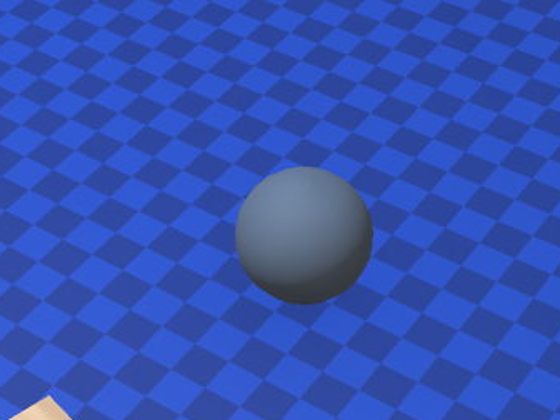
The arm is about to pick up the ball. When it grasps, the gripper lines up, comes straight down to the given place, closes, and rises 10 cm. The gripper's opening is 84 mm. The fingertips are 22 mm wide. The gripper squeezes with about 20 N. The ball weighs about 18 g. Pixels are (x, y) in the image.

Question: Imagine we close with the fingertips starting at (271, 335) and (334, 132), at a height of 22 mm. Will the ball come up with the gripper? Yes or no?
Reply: Yes
